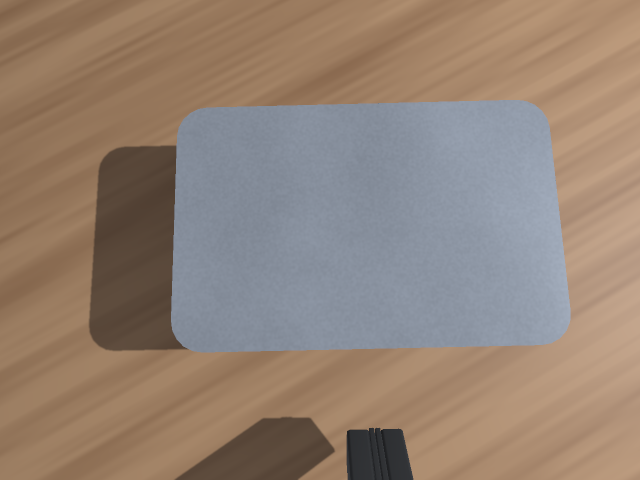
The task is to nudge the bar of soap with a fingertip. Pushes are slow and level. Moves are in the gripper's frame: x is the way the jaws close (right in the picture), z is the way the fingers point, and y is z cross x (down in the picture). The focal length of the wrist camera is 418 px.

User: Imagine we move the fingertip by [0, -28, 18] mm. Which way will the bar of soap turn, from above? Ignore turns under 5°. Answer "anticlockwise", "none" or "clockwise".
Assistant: none
